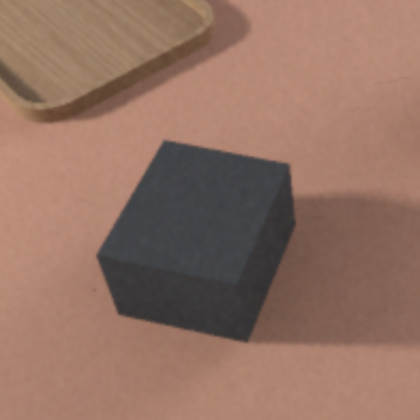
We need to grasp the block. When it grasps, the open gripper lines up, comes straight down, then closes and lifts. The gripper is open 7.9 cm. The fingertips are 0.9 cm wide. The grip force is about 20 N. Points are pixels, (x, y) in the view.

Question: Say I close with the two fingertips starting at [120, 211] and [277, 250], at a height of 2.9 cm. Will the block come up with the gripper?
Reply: Yes
